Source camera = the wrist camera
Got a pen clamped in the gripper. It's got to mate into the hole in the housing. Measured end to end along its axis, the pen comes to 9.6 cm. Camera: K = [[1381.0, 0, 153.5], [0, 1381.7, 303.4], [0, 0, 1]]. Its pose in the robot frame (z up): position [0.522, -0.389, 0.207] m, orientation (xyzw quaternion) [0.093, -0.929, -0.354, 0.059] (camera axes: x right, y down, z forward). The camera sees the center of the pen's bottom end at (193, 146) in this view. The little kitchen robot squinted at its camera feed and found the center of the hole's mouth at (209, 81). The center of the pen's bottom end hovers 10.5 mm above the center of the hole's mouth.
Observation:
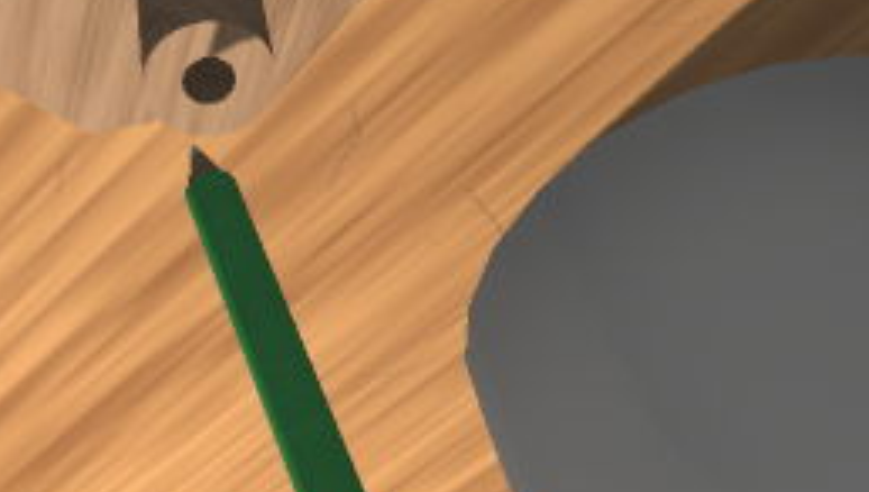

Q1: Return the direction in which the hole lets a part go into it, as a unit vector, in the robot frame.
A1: [0.00, 0.00, -1.00]

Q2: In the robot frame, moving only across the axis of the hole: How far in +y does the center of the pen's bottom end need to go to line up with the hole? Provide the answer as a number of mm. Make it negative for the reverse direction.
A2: -4

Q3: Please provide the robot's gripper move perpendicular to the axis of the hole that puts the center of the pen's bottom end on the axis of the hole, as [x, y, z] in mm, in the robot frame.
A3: [-2.0, -4.4, 0.0]

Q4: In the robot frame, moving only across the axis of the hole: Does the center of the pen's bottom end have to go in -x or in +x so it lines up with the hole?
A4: -x

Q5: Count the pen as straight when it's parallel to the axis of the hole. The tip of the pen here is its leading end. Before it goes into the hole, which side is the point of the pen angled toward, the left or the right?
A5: It's angled toward the left.

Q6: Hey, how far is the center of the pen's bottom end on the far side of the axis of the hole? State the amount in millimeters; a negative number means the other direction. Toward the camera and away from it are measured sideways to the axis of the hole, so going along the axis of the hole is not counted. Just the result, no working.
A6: 3

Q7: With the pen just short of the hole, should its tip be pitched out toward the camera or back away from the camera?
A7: Back away from the camera

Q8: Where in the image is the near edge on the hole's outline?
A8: (206, 58)

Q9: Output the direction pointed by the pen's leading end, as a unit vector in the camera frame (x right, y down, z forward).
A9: [-0.23, -0.72, 0.66]

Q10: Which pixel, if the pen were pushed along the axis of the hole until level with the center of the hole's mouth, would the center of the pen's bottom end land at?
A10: (188, 104)
